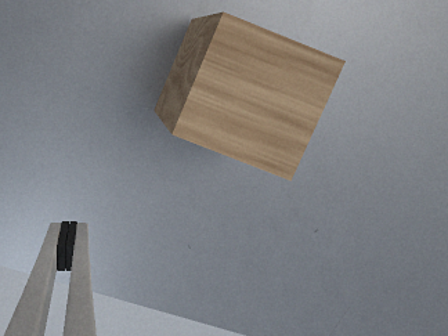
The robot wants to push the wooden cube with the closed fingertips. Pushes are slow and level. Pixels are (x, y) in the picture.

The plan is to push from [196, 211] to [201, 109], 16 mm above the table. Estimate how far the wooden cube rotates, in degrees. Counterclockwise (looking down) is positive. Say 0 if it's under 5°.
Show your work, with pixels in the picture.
In the picture, it goes mostly up.
The center of mass is at [234, 89]. Projected to the push's height, it's at [225, 86].
The push's line passes left of the center of mass.
Pushing up, left of the center of mass, turns it clockwise.
Answer: -6
